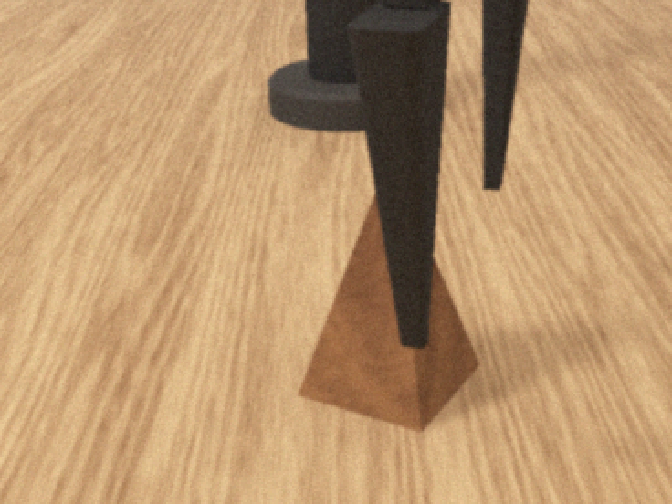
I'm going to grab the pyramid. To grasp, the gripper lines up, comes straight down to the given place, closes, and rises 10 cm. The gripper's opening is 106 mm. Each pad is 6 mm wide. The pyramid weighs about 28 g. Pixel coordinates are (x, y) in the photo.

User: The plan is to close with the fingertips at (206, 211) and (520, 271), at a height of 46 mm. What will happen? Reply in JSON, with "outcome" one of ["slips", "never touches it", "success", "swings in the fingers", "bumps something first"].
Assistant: {"outcome": "success"}
